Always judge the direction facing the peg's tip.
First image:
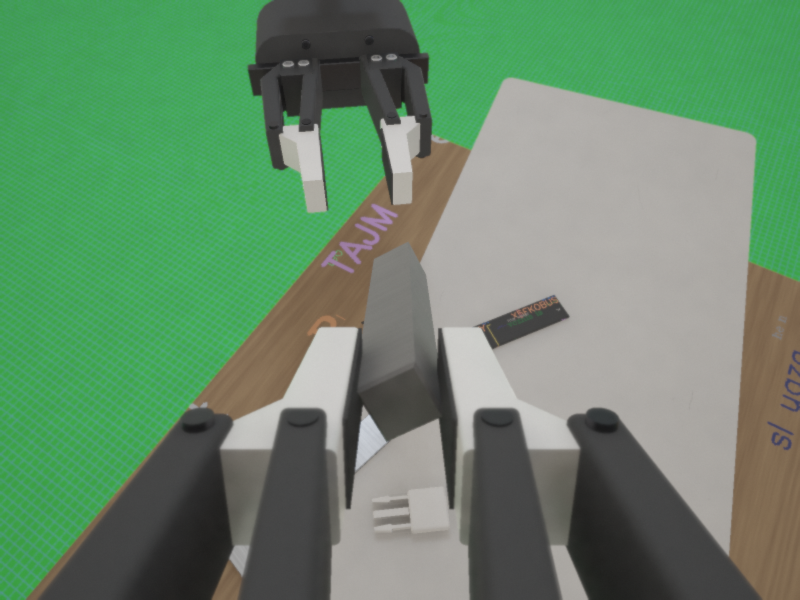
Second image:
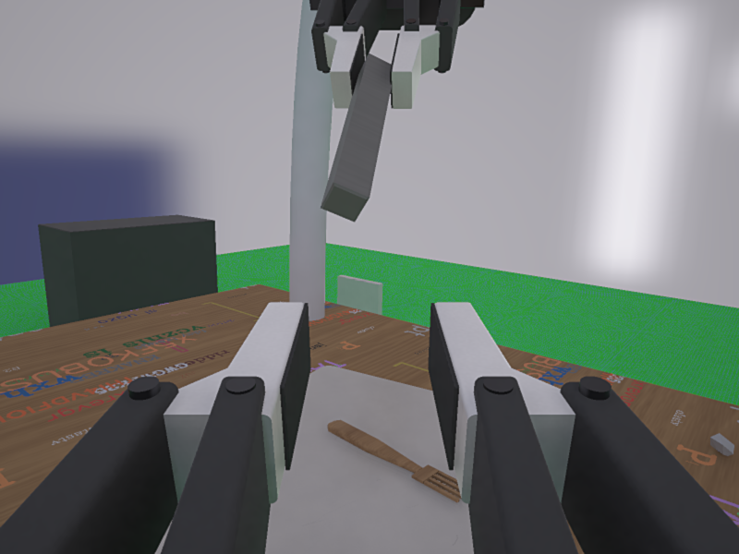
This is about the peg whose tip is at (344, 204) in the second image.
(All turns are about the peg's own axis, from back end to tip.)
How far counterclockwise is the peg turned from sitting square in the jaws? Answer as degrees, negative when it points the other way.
-28

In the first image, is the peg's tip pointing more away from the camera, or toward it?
Away
